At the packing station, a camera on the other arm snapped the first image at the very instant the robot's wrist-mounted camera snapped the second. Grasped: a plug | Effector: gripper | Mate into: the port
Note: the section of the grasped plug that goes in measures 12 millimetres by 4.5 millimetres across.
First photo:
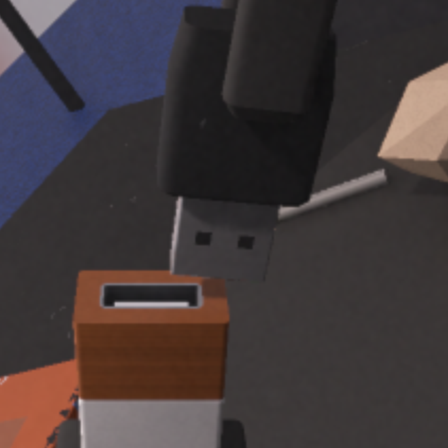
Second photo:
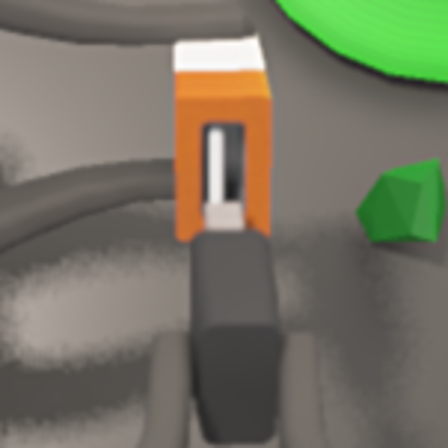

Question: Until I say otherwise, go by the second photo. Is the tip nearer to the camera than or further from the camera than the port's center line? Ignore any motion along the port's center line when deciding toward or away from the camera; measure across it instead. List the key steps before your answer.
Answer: The second photo: tip at x=222, y=242, port at x=223, y=170
The first photo: tip at x=216, y=270, port at x=151, y=295
Let g be the gap along the axis, d the offset away from the second photo's camera, and s the offset to the right in the second photo
s ≈ -1.0 mm
In the second photo it looks 9.3 mm out along the axis: 0.35 g + 0.94 d + 0.01 s = 9.3
In the first photo it looks 3.3 mm out along the axis: 0.83 g + 0.05 d + 0.56 s = 3.3
Solving: g = 4.1 mm, d = 8.4 mm
Answer: Further

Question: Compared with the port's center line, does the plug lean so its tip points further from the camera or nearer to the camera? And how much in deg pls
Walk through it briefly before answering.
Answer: Tip at x=222, y=242
30 mm back along its center line: x=238, y=380
If it were straight, that would be at x=232, y=356
The difference has a component of 24.6 px further from the camera
At about 8.09 px/mm, that's 24.6 / 8.09 = 3.0 mm
Its back end leans asin(3.0 / 30) = 6° that way, so its tip points nearer to the camera
Answer: Nearer, 6°

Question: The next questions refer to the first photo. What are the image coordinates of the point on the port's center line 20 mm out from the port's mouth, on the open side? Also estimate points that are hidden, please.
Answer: x=151, y=155

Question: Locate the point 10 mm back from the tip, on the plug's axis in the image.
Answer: x=228, y=200

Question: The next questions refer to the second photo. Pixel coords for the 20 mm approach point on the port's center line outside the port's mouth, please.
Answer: x=229, y=231

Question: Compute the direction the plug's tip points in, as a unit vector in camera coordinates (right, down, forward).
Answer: [-0.05, -0.50, 0.86]

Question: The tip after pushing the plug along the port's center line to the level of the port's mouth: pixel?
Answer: x=221, y=230

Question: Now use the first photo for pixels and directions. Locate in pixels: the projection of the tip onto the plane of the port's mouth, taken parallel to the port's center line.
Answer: x=215, y=296
